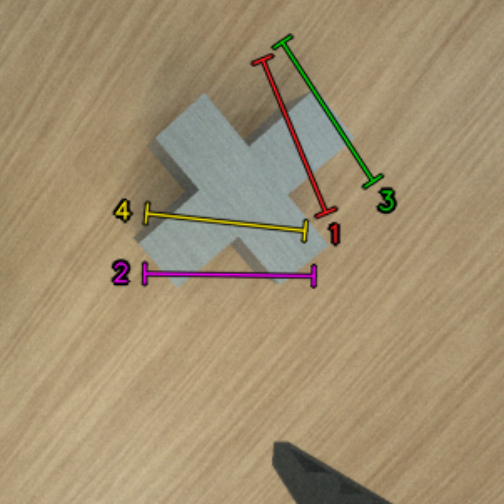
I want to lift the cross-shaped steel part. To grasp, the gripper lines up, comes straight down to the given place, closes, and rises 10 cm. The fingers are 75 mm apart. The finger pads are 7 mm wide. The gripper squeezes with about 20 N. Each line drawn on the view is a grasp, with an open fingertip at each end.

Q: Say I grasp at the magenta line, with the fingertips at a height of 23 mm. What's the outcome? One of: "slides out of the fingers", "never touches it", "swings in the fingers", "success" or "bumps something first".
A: slides out of the fingers
